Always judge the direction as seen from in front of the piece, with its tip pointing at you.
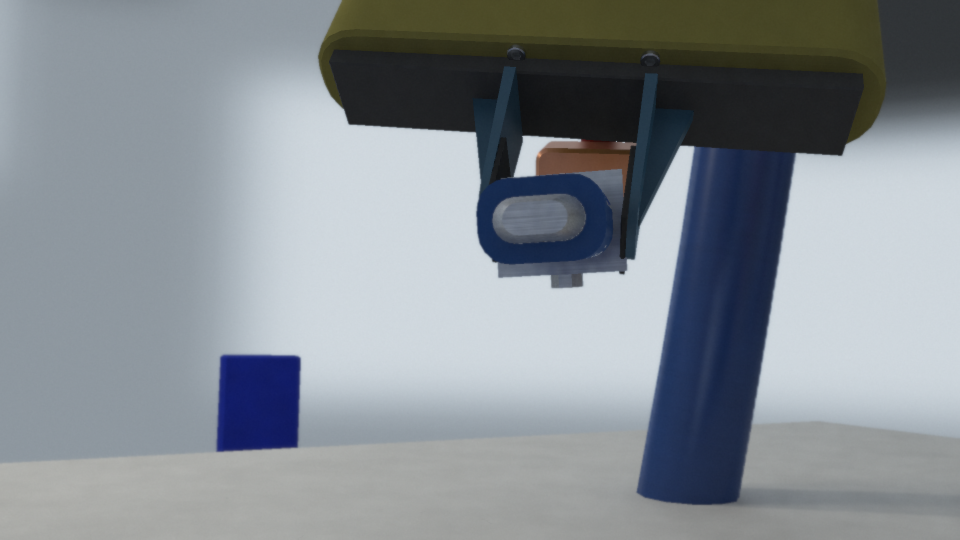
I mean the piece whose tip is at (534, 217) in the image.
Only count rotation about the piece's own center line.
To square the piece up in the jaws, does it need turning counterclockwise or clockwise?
Clockwise
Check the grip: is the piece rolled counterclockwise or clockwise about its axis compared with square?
Counterclockwise
